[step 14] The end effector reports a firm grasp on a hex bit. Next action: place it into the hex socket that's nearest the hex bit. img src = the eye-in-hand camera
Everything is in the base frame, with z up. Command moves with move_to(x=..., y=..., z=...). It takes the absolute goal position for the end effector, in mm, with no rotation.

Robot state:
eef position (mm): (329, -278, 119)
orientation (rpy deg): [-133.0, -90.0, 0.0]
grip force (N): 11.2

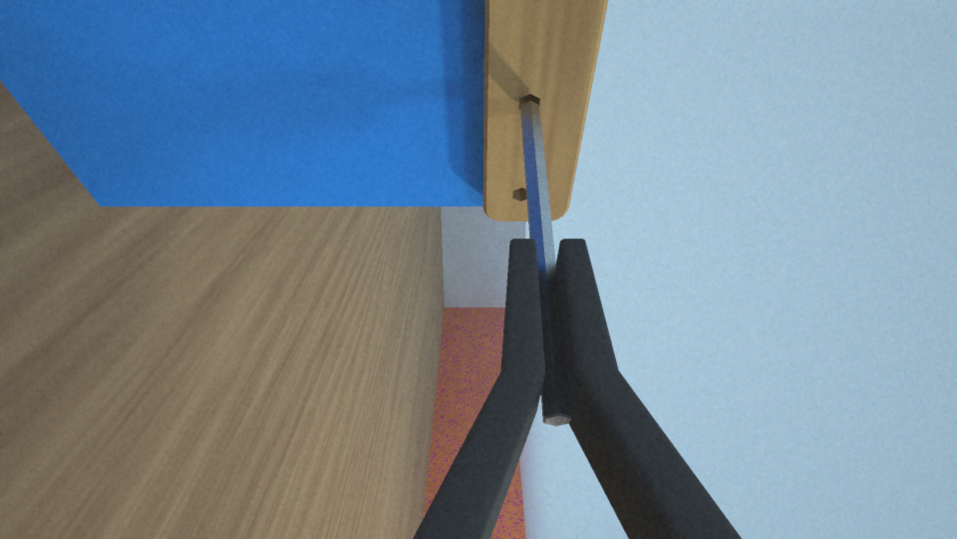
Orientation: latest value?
[-133.0, -90.0, 0.0]
